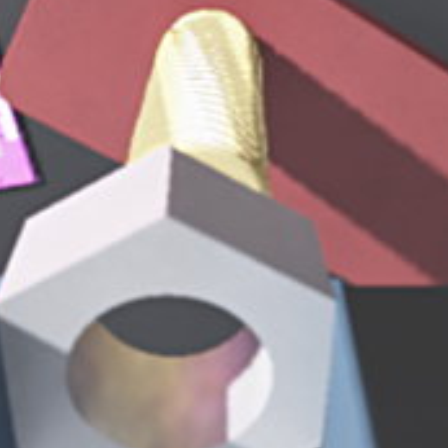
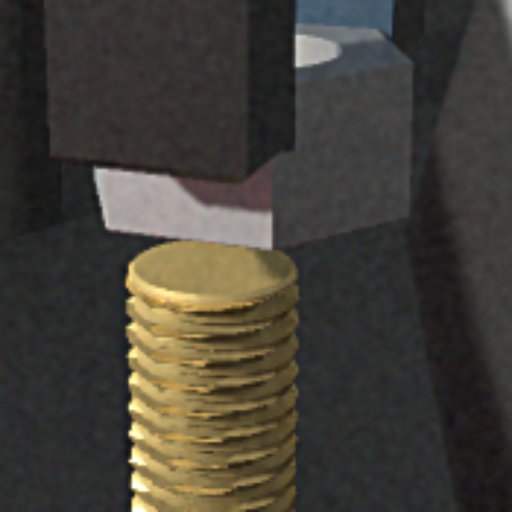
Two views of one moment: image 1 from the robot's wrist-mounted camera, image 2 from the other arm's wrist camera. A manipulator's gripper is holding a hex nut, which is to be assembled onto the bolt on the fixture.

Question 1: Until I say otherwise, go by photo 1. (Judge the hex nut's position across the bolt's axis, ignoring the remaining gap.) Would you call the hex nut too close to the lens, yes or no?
No

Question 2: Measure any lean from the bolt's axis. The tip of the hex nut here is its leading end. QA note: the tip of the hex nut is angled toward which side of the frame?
Left

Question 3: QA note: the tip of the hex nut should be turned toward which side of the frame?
Right

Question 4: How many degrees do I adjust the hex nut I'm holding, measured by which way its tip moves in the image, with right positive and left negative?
2°

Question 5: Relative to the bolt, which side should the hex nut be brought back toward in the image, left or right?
Right
